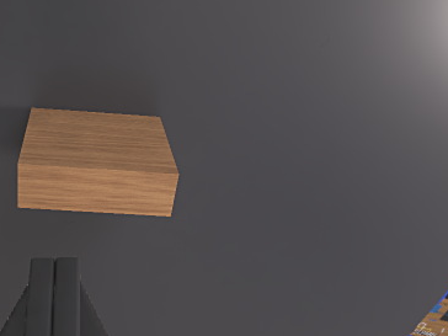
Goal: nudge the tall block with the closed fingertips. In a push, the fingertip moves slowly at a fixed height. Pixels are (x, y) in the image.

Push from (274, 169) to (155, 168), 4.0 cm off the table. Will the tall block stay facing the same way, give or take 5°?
Yes.
